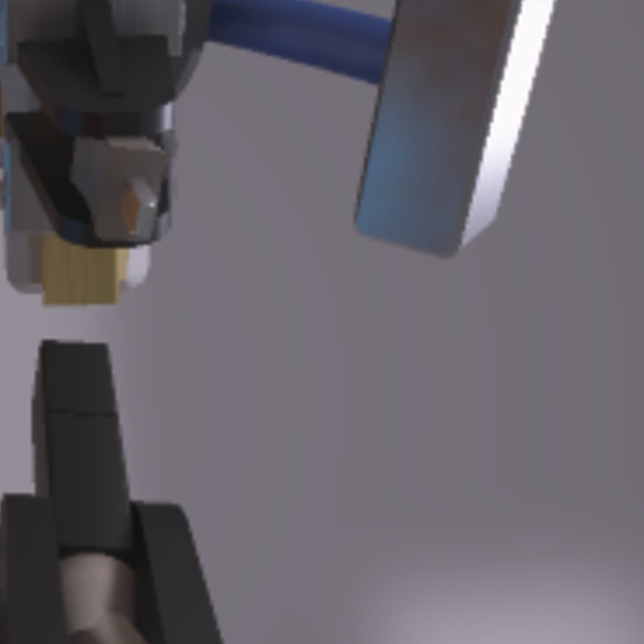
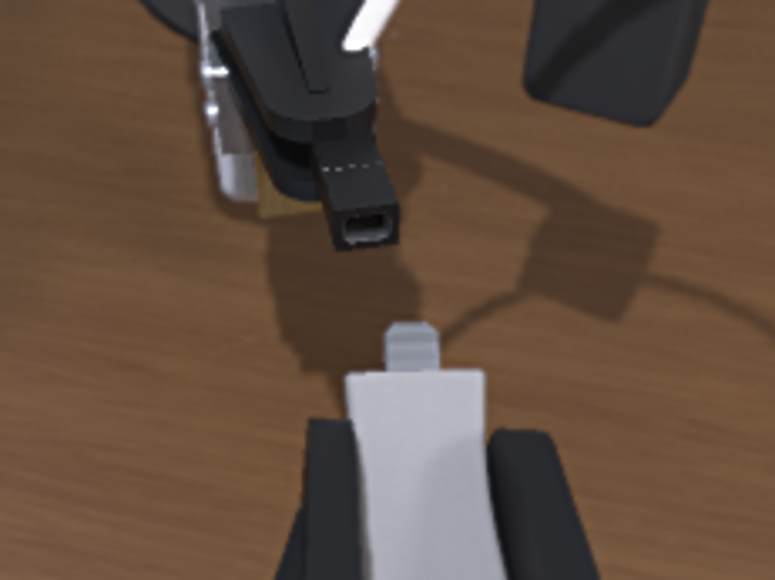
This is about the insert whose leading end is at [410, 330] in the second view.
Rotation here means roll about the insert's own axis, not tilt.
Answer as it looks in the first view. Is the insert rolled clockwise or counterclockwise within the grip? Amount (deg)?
8° clockwise

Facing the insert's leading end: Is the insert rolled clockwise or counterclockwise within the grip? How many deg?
8° clockwise
